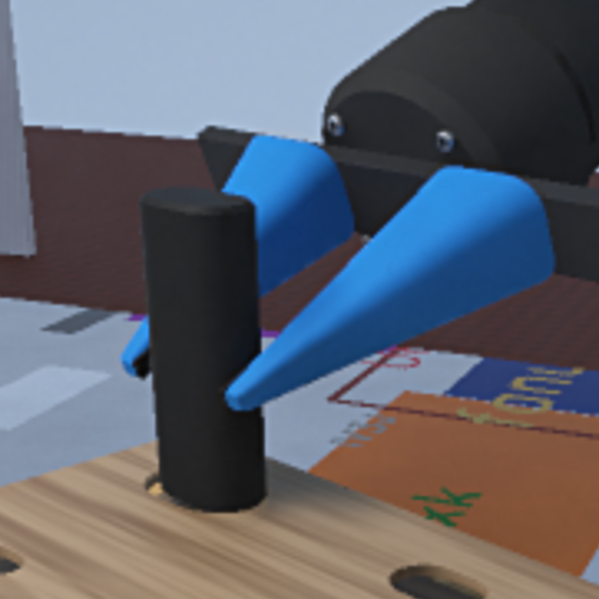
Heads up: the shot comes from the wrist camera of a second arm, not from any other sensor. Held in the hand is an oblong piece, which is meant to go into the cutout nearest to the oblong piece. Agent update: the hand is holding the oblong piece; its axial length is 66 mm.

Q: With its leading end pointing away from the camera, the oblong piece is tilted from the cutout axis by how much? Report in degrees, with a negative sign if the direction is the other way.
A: 0

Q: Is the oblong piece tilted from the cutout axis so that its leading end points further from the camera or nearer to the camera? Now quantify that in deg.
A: 0°

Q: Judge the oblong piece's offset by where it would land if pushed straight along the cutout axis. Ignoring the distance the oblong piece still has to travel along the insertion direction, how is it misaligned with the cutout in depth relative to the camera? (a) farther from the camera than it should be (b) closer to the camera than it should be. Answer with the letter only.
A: b

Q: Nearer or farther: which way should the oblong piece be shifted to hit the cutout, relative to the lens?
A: Farther

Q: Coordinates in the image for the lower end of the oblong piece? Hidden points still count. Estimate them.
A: x=213, y=494

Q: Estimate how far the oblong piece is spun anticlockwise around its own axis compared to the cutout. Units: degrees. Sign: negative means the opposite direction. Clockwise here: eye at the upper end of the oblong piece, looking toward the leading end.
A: 3

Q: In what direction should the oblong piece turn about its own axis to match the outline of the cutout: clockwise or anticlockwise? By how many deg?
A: clockwise, 3°

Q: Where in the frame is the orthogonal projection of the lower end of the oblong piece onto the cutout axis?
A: x=206, y=486

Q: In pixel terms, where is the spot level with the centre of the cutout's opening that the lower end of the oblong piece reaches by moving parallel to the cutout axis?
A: x=213, y=495

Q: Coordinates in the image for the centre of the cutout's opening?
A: x=206, y=487

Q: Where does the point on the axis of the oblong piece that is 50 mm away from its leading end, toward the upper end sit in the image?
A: x=201, y=274

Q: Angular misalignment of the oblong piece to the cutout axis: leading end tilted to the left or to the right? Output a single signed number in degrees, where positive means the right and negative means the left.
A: 0

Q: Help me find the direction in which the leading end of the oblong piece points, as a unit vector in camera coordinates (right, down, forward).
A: [-0.02, 0.90, 0.44]
